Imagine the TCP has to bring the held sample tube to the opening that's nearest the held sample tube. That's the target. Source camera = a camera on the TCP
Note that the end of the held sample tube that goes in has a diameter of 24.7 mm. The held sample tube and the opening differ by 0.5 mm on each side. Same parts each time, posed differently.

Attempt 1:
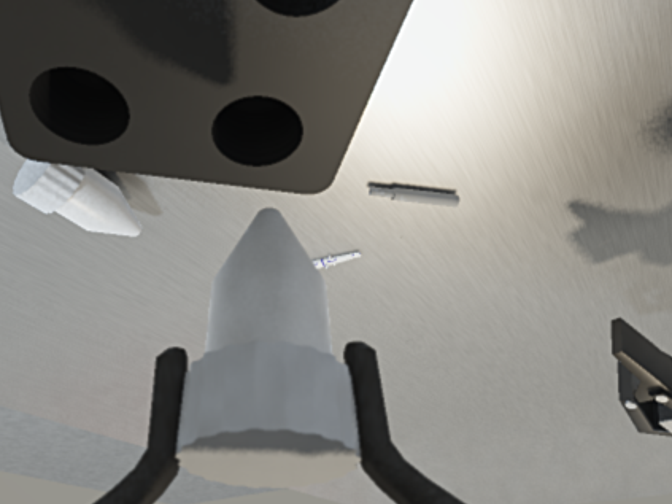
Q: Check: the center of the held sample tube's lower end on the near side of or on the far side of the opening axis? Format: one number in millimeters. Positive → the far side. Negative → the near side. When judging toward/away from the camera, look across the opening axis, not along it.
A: 0

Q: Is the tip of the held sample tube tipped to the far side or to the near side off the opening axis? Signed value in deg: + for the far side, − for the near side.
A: 4

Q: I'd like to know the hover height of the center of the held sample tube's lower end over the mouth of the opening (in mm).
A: 30 mm

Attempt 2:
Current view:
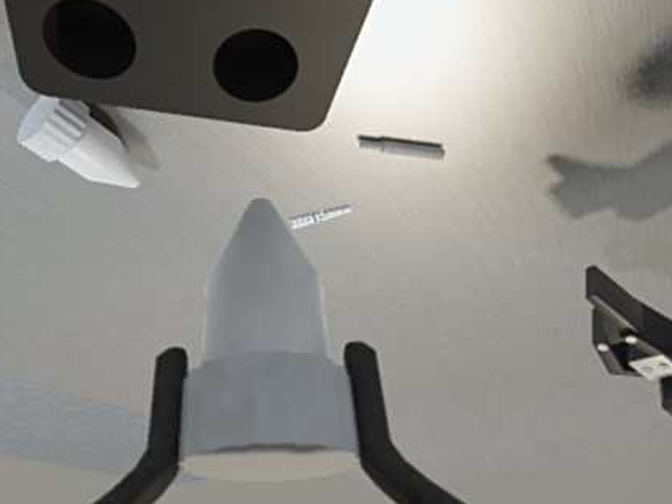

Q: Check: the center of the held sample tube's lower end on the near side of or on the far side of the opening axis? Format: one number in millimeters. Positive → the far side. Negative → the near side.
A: 0

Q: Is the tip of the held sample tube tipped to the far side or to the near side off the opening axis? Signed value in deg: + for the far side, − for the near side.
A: 0

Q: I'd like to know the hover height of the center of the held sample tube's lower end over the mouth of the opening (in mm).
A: 53 mm

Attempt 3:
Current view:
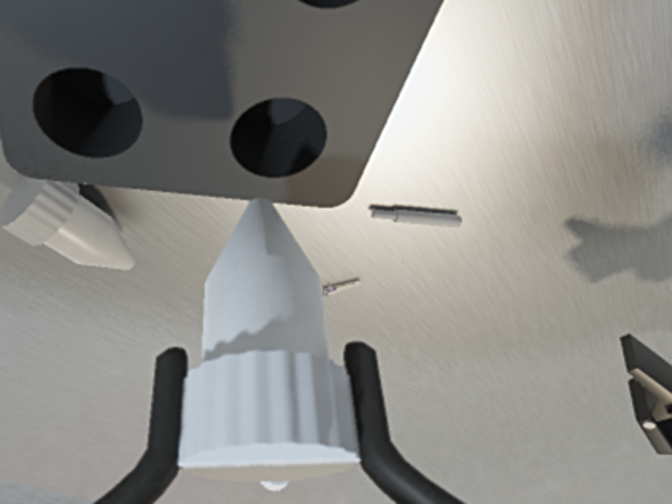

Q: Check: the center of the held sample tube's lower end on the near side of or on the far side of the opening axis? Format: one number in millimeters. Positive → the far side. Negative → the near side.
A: 2

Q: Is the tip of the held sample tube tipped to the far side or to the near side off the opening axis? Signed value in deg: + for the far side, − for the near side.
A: -7

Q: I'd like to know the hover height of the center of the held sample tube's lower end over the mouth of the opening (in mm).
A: 21 mm
